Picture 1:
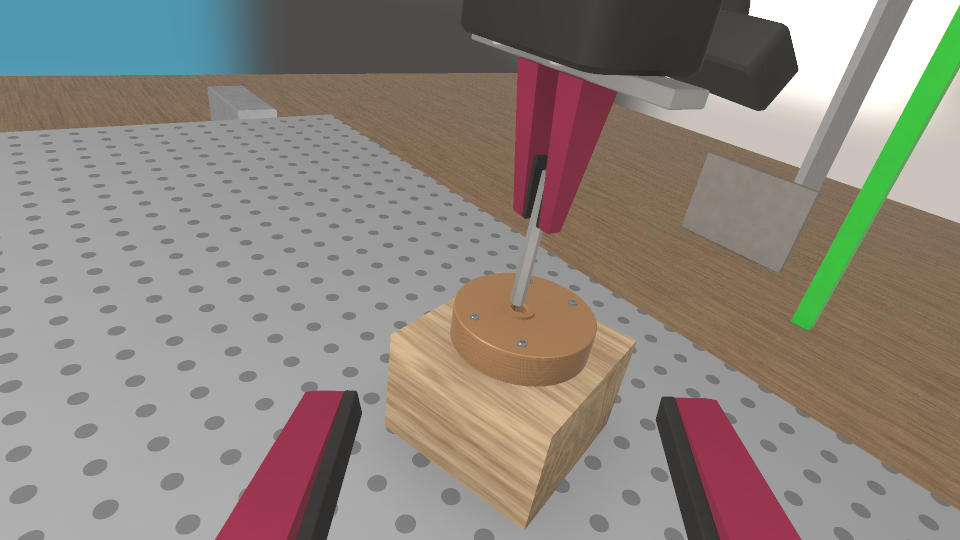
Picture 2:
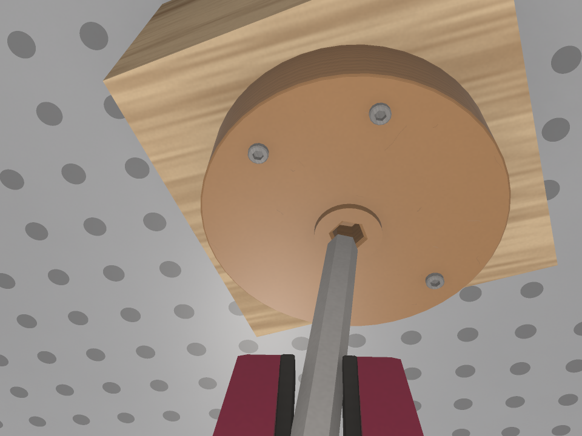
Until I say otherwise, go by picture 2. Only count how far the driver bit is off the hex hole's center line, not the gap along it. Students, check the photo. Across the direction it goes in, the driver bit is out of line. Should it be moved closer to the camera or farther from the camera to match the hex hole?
Closer

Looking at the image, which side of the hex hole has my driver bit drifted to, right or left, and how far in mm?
Left, 1 mm

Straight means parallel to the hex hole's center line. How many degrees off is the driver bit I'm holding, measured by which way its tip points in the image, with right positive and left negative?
5°

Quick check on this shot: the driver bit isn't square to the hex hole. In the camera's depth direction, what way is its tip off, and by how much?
Away from the camera, 9°

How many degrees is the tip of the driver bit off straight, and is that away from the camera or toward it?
9°, away from the camera

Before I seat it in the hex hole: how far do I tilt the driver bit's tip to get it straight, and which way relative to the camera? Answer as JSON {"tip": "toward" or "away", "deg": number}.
{"tip": "toward", "deg": 9}
